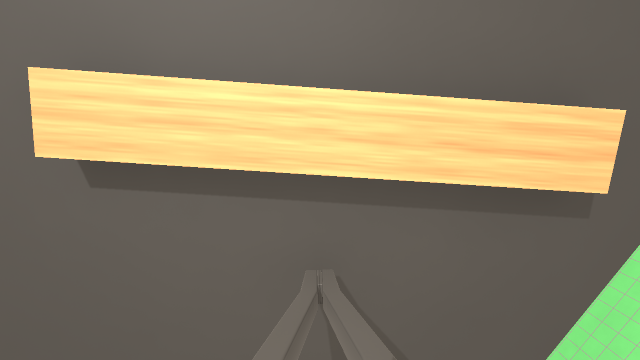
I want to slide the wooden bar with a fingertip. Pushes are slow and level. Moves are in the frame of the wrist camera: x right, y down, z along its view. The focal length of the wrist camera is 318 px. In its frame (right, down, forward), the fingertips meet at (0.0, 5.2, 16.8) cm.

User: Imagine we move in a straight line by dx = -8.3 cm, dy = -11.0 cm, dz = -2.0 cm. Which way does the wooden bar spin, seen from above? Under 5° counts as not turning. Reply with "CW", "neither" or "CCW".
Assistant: CW

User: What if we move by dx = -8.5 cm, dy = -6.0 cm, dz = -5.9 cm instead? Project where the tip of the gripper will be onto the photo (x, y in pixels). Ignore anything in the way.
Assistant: (72, 156)

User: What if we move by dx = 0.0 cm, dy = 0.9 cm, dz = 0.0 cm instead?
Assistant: (319, 295)

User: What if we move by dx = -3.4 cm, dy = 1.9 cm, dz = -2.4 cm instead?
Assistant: (245, 337)

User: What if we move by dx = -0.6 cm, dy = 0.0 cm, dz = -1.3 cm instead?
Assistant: (307, 286)
